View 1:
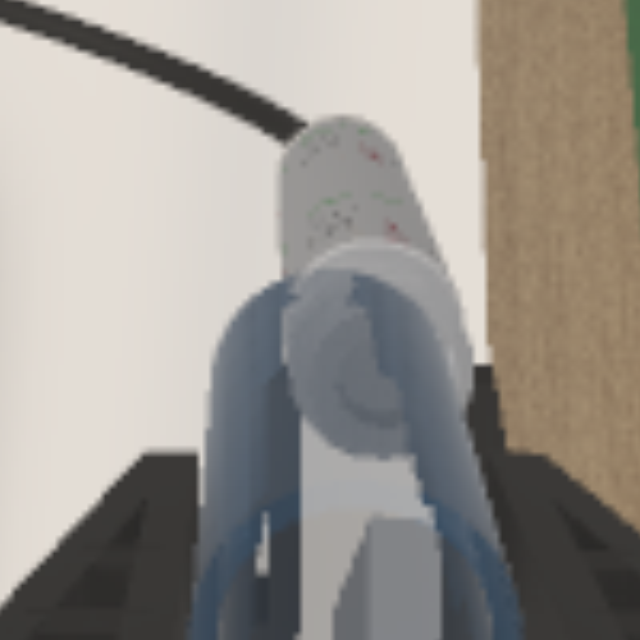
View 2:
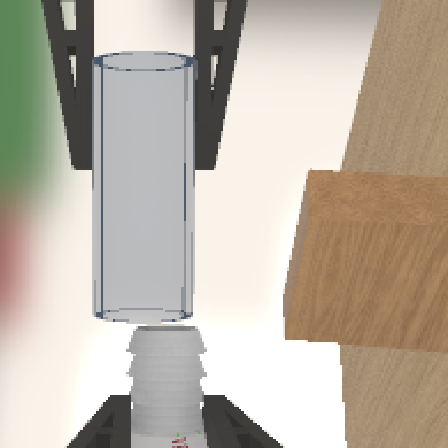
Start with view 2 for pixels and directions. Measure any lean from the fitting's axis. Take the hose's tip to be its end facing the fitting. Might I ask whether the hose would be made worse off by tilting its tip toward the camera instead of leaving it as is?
No
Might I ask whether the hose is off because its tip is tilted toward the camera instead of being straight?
No
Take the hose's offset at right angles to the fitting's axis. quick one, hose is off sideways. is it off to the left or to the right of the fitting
to the left
